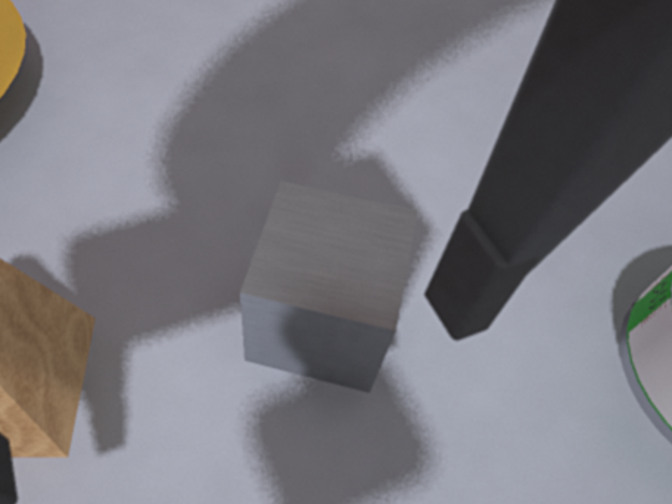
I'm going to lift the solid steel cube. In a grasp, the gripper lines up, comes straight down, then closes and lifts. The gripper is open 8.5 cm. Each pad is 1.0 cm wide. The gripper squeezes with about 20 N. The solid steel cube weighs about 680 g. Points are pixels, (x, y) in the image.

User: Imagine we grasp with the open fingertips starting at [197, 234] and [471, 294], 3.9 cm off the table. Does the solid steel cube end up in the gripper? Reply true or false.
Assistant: true
